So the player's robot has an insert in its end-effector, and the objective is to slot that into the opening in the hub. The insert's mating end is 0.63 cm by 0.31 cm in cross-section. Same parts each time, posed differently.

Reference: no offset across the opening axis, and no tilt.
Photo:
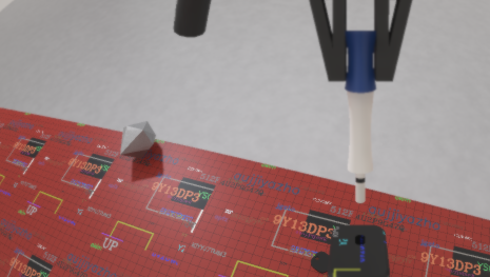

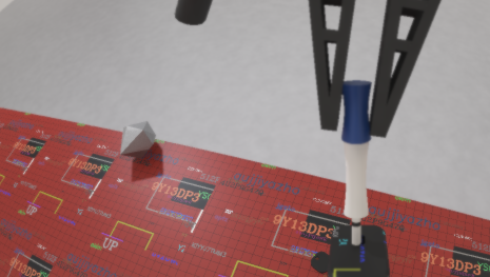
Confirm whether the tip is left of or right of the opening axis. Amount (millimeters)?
Left, 1 mm
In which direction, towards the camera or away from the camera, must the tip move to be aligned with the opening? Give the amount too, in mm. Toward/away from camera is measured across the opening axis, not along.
Away, 1 mm
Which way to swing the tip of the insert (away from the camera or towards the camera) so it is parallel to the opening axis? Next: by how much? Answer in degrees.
Away, 4°
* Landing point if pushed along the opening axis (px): (356, 241)
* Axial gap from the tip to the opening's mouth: 0 mm

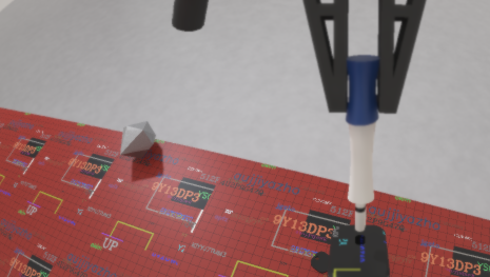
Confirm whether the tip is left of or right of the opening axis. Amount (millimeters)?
0 mm
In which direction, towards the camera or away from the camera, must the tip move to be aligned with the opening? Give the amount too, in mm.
Away, 5 mm
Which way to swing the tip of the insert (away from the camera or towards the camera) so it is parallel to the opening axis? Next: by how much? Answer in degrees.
Towards, 2°
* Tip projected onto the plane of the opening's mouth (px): (360, 248)
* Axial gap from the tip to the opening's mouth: 9 mm

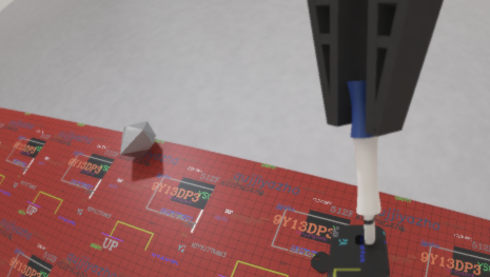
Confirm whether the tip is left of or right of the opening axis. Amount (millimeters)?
Right, 3 mm
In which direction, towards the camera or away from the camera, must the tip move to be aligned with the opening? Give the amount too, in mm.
Away, 2 mm
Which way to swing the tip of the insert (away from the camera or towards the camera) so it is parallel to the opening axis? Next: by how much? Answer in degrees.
Away, 10°
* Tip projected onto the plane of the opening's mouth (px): (370, 242)
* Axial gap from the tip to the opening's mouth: 1 mm

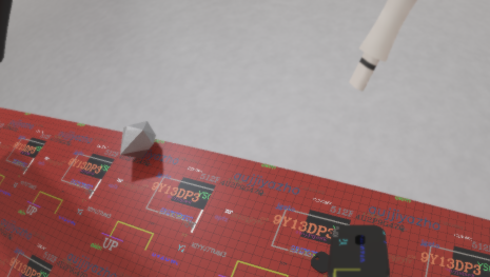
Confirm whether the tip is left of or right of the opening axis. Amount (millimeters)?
Left, 1 mm
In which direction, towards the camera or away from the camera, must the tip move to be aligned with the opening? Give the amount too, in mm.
Towards, 1 mm
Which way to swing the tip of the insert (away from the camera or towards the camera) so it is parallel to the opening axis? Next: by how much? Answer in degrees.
Towards, 5°
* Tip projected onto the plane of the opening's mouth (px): (356, 237)
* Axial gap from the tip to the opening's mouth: 53 mm

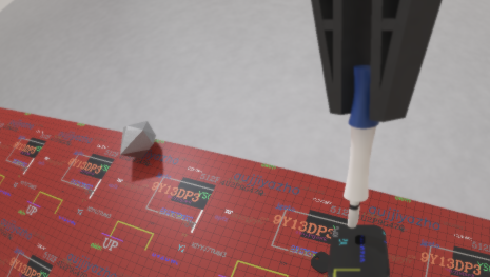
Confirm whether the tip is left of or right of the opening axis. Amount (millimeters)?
Left, 3 mm
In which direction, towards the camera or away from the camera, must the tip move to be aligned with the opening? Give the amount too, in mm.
Towards, 3 mm
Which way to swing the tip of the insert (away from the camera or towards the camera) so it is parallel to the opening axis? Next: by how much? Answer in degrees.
Away, 1°
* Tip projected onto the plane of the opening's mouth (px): (352, 235)
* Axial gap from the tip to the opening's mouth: 5 mm

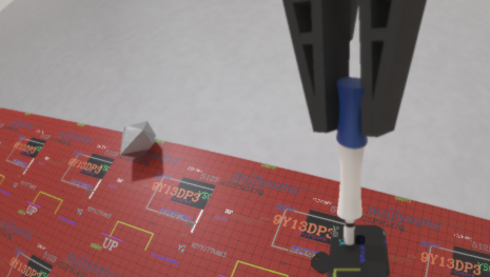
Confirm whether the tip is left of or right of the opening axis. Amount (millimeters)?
Left, 4 mm
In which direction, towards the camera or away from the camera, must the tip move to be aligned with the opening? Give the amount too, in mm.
Away, 2 mm
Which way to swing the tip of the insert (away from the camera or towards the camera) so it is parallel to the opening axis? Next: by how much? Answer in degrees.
Towards, 2°
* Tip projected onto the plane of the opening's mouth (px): (349, 243)
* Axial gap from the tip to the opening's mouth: 1 mm

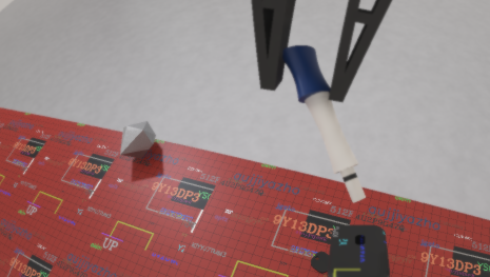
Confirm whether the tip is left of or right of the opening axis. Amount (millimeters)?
0 mm
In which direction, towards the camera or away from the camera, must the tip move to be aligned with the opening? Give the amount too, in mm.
Away, 3 mm
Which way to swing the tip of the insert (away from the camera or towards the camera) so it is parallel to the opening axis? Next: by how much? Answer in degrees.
Away, 24°
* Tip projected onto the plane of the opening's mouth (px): (359, 244)
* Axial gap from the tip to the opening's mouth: 17 mm
